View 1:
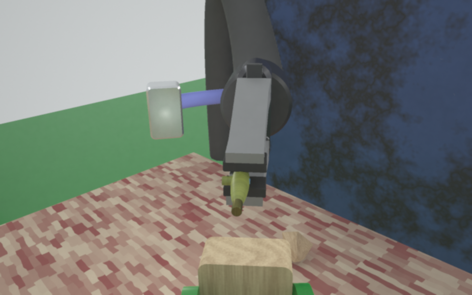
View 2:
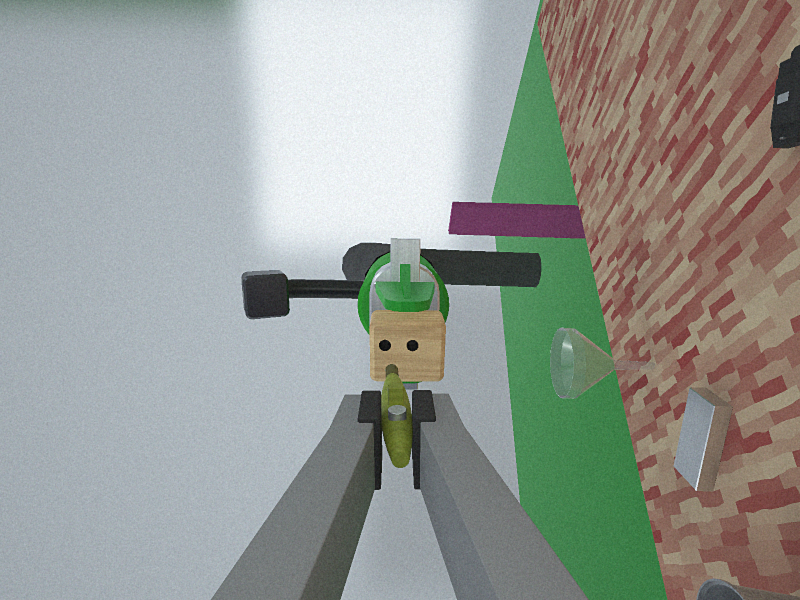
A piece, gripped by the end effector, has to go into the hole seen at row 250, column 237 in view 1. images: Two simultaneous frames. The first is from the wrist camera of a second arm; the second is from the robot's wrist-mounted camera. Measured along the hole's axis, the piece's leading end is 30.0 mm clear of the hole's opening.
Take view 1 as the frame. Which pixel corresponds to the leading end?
(236, 211)
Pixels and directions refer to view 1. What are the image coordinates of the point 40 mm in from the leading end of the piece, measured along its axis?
(241, 175)
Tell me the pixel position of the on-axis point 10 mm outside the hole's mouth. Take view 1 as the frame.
(239, 233)
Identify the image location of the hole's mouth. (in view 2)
(384, 345)
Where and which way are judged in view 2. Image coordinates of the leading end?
(391, 369)
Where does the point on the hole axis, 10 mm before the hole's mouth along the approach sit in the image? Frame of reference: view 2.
(384, 354)
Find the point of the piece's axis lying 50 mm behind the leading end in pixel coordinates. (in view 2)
(399, 449)
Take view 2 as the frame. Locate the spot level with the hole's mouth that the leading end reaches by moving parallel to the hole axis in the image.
(392, 338)
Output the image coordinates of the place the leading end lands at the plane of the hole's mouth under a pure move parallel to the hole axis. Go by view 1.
(229, 257)
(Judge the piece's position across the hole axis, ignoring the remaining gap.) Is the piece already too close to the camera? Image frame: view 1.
No
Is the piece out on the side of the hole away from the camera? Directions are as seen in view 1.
Yes
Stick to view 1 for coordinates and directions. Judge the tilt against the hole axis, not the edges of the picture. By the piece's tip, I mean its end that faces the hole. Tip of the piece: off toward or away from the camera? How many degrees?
Toward, 3°
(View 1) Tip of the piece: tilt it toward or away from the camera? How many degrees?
Away, 3°
